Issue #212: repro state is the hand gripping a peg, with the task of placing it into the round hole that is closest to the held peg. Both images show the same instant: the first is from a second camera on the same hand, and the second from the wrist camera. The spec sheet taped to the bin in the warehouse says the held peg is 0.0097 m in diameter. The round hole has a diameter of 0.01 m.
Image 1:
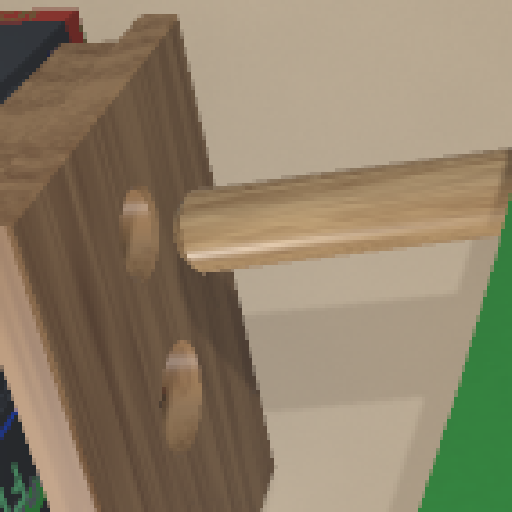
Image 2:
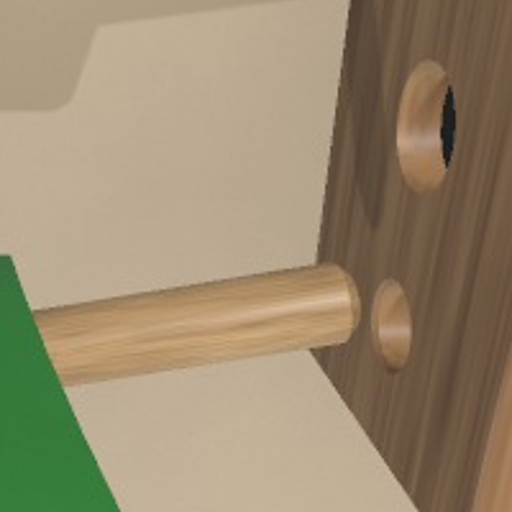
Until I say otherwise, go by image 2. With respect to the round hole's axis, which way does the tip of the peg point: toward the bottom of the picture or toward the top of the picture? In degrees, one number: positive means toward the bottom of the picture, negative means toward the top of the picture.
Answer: -7
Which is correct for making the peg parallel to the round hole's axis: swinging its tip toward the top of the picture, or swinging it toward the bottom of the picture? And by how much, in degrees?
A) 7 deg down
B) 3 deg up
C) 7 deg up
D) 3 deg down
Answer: A
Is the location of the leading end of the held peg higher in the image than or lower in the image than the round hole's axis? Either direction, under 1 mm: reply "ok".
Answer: higher
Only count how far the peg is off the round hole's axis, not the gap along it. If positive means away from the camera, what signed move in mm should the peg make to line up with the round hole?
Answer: -1.9 mm
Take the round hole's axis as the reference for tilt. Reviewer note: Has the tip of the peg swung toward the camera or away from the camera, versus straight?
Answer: The tip has swung 2° toward the camera.
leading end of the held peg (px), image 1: [186, 232]
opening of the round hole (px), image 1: [140, 233]
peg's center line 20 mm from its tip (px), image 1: [354, 211]
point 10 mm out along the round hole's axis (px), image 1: [228, 230]
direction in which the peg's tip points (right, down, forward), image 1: [-0.99, 0.13, 0.11]
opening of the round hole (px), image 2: [390, 326]
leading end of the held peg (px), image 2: [349, 300]
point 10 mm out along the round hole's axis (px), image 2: [304, 330]
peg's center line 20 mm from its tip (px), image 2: [180, 327]
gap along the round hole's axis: 3.9 mm
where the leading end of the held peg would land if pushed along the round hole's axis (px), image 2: [382, 298]
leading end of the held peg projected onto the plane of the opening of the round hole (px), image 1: [153, 234]
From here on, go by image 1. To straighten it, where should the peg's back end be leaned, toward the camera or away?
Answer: It should be leaned away from the camera.
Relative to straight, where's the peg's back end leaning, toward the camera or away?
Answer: It's leaning toward the camera.
